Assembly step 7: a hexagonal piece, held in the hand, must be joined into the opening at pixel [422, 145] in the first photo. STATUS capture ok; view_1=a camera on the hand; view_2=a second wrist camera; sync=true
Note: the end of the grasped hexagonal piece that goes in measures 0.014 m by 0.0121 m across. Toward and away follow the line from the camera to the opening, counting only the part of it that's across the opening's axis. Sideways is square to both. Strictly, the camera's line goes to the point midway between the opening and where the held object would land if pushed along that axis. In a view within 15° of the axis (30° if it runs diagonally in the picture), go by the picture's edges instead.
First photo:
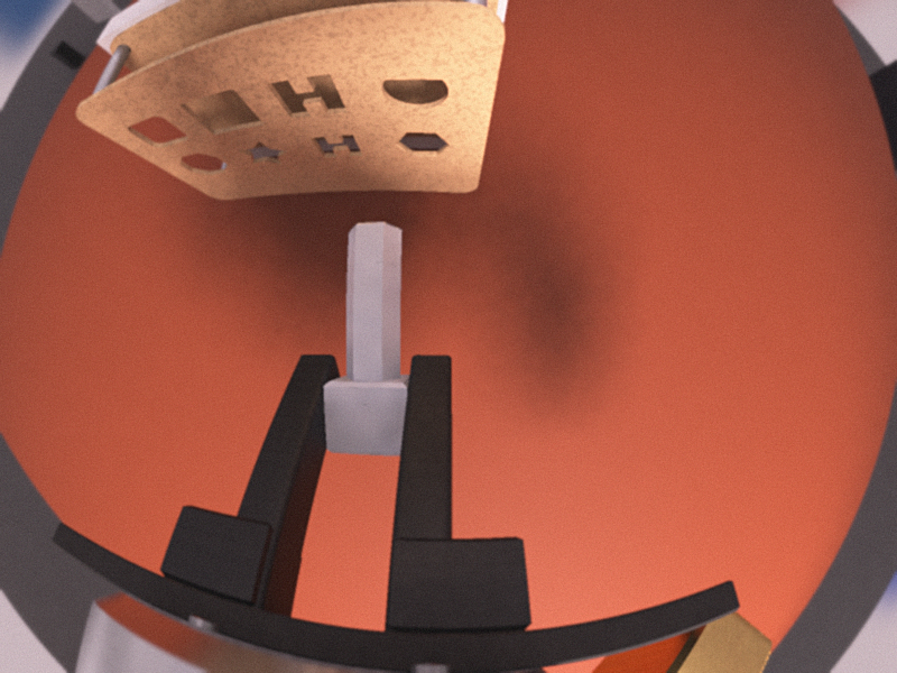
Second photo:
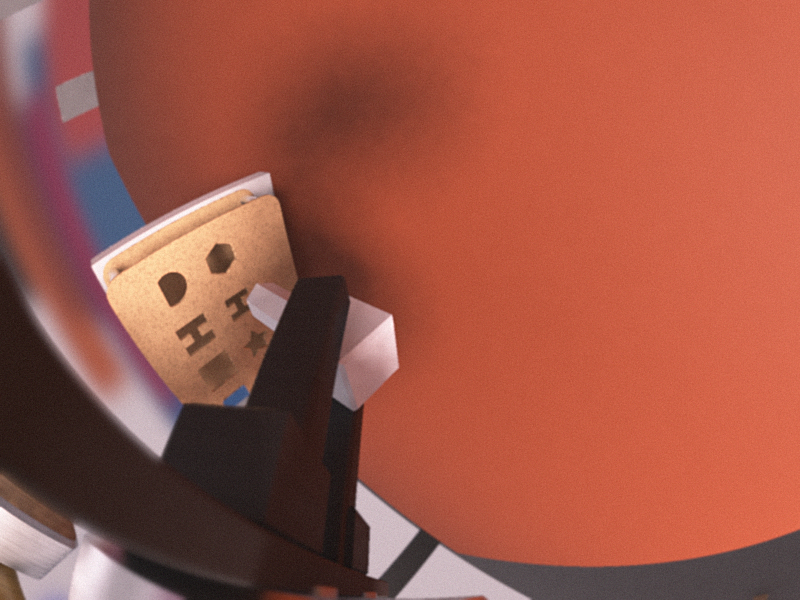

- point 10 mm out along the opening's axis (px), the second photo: (231, 265)
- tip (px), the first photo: (375, 229)
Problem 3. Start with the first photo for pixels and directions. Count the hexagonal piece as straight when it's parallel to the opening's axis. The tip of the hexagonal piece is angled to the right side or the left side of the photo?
It is angled to the left side.
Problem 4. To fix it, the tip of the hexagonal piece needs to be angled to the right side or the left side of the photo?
It needs to be angled to the right side.
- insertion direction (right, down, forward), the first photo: [0.06, -1.00, -0.02]
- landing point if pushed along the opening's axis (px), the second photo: (233, 278)
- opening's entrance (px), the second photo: (221, 258)
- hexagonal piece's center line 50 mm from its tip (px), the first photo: (374, 423)
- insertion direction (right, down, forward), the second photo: [-0.80, -0.38, 0.47]
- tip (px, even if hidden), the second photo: (262, 298)
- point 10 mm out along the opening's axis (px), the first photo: (419, 177)
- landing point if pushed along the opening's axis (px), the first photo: (385, 148)
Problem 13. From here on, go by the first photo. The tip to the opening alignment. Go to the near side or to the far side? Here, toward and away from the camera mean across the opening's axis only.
near side
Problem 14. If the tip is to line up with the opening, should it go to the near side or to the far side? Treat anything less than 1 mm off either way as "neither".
near side
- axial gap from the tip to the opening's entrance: 2.43 cm
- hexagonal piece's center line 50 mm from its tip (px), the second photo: (359, 357)
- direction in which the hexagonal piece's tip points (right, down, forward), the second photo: [-0.79, -0.33, 0.51]
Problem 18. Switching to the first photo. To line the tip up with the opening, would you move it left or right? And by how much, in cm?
right, 1.02 cm
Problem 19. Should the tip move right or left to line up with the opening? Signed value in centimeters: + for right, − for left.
1.02
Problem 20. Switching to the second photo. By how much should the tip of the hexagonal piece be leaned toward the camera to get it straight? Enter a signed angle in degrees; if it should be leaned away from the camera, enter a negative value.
3°
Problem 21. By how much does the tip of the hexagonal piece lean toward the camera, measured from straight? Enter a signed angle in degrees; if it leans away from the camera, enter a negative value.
-3°
